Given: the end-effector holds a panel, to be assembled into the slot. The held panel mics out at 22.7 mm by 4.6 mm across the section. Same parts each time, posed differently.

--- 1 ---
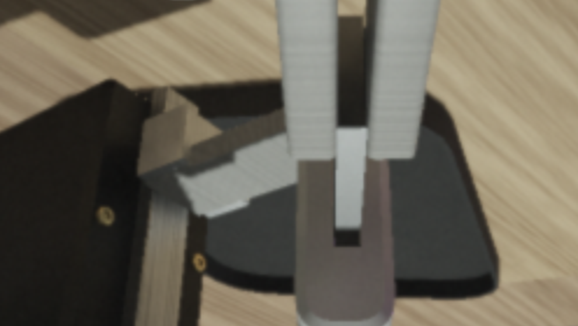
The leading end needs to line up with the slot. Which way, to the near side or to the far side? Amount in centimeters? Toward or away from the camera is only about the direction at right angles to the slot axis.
0.00 cm
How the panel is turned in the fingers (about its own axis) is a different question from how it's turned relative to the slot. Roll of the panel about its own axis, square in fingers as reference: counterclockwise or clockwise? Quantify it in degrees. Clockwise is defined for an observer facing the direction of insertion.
0°
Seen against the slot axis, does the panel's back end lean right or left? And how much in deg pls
0°
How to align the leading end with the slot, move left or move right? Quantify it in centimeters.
0.00 cm
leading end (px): (346,178)
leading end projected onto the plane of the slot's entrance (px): (346,193)

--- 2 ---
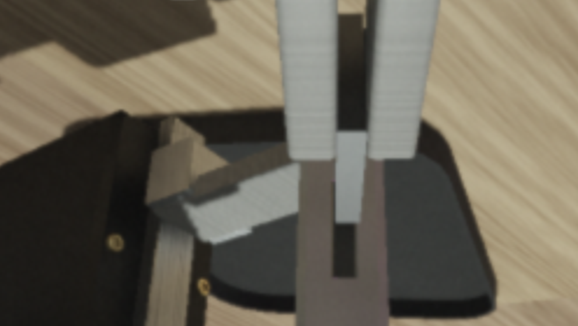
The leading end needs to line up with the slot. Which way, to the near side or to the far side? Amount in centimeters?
near side, 0.30 cm
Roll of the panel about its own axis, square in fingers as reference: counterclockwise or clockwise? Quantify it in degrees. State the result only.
0°
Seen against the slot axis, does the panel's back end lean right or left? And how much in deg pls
0°
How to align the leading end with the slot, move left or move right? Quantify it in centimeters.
left, 0.01 cm
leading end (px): (346,170)
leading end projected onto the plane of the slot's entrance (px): (345,215)

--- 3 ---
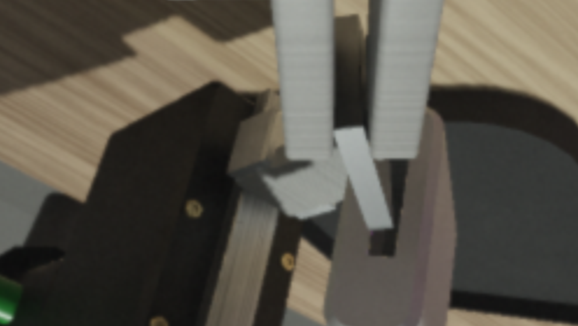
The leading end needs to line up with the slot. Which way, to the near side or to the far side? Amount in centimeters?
near side, 0.17 cm
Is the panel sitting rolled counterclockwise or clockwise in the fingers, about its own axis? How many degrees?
0°
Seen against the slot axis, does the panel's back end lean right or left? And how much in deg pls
left, 1°
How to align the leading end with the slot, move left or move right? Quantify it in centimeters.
right, 0.07 cm
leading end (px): (378,177)
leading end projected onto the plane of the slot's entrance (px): (384,197)

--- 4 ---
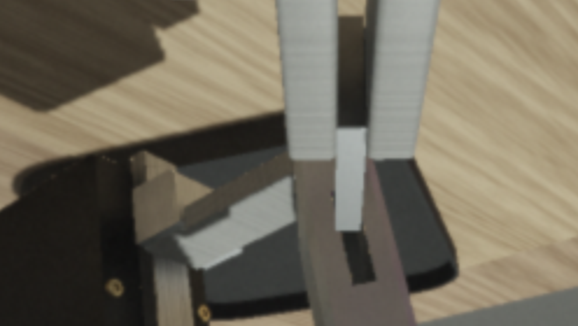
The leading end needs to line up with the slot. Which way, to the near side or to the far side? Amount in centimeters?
near side, 0.03 cm
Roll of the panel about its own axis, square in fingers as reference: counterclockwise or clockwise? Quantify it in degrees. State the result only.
0°
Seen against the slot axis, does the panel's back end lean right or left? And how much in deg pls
0°
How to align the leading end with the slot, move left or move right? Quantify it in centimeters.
right, 0.18 cm
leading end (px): (346,178)
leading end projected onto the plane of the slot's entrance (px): (345,232)

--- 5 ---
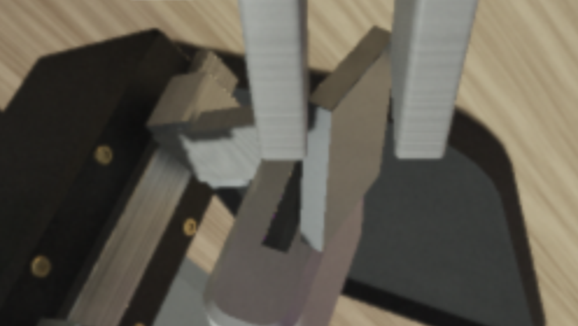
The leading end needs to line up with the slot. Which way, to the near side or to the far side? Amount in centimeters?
far side, 0.37 cm
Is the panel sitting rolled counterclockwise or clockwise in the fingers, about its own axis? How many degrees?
clockwise, 30°
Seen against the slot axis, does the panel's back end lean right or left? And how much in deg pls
right, 3°
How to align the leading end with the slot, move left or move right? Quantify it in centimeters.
left, 0.89 cm
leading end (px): (340,207)
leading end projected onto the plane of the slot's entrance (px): (340,213)

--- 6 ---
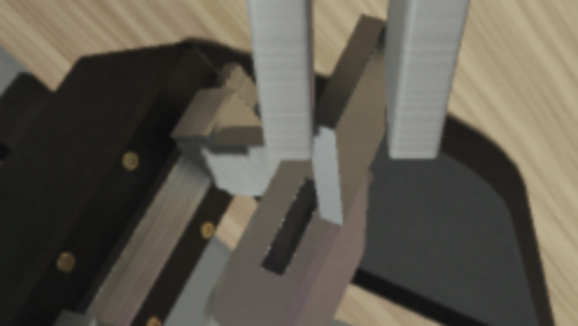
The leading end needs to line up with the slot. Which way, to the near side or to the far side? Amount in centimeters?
near side, 0.23 cm
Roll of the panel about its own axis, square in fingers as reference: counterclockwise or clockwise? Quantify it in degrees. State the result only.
clockwise, 23°
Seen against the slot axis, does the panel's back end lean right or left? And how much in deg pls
left, 2°
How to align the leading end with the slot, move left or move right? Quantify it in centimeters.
left, 1.27 cm
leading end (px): (354,173)
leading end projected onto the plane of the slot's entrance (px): (353,212)

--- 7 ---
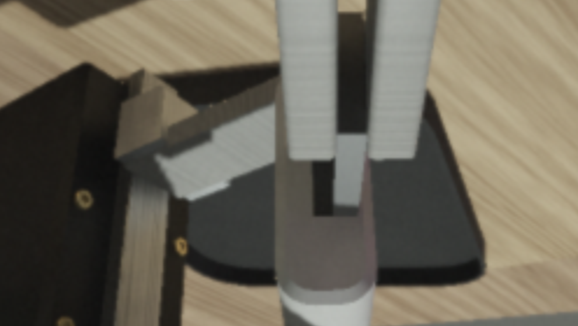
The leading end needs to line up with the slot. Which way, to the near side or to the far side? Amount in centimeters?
far side, 0.07 cm
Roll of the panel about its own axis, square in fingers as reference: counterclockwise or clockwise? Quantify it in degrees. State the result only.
0°
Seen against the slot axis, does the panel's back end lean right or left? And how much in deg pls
right, 1°
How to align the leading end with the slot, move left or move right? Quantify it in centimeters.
left, 0.39 cm
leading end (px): (344,163)
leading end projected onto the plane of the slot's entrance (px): (344,167)

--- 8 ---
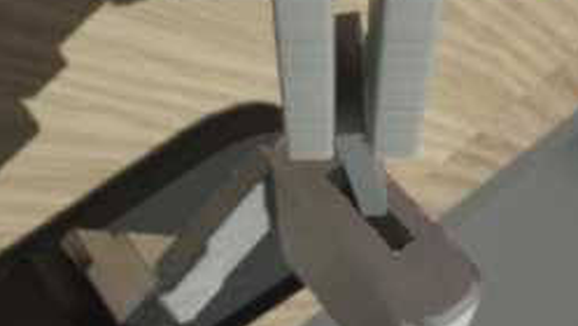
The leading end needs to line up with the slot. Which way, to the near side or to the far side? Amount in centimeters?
near side, 0.32 cm
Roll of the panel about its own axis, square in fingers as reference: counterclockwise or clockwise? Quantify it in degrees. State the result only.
counterclockwise, 1°
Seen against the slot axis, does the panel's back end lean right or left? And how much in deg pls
left, 9°
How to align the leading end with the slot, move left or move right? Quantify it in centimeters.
0.00 cm
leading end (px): (373,161)
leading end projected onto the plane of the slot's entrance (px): (370,192)
